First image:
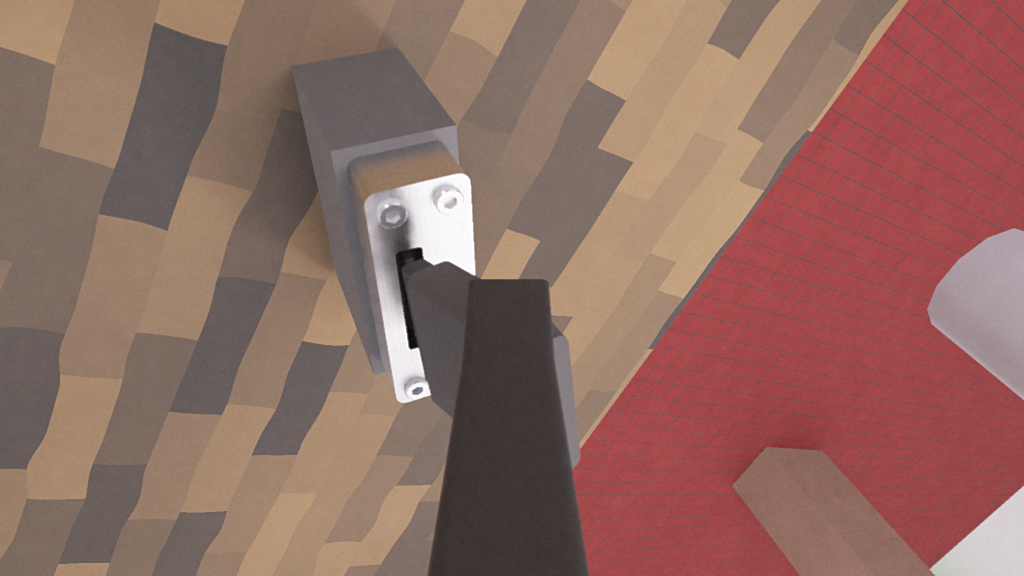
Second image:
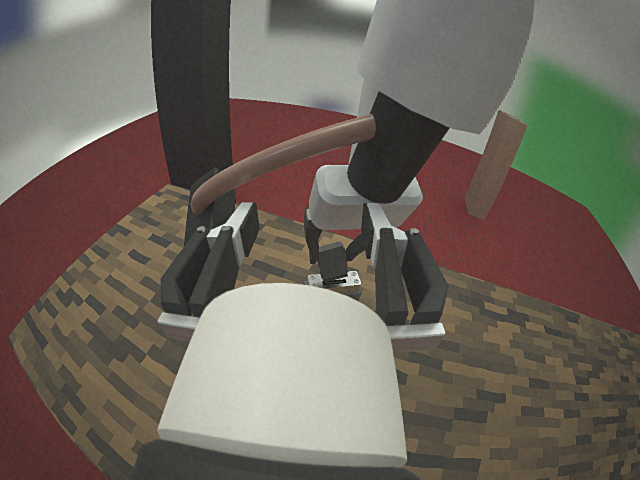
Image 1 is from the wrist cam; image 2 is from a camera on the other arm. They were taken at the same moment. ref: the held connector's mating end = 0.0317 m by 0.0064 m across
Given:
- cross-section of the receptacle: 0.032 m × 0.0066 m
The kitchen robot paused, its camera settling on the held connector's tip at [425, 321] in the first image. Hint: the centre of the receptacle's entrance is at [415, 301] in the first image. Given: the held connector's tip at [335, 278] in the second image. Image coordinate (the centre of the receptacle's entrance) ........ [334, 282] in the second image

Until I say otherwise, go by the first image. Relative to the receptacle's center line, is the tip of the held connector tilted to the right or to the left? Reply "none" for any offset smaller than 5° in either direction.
left
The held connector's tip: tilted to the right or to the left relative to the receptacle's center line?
left
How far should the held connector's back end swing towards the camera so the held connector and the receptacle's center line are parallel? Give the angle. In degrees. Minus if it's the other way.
-11
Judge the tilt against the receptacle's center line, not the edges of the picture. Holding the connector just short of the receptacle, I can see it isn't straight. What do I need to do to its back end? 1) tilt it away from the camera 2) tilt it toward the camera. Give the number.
1
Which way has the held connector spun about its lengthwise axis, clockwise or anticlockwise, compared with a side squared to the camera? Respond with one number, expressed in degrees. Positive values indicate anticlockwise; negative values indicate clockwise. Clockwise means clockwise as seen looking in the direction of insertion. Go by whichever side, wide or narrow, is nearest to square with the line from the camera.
-36
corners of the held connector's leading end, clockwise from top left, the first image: [400, 266], [425, 256], [447, 371], [425, 382]
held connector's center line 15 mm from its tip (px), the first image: [458, 345]
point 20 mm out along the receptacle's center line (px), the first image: [441, 355]
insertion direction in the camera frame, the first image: [-0.39, -0.60, 0.70]
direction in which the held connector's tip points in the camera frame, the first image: [-0.57, -0.32, 0.76]
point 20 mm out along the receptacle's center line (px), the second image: [337, 272]
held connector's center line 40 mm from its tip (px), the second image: [330, 252]
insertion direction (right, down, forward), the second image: [-0.09, 0.74, 0.67]
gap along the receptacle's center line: 8.0 mm
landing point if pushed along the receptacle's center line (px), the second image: [334, 282]
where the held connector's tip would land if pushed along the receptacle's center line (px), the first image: [415, 301]
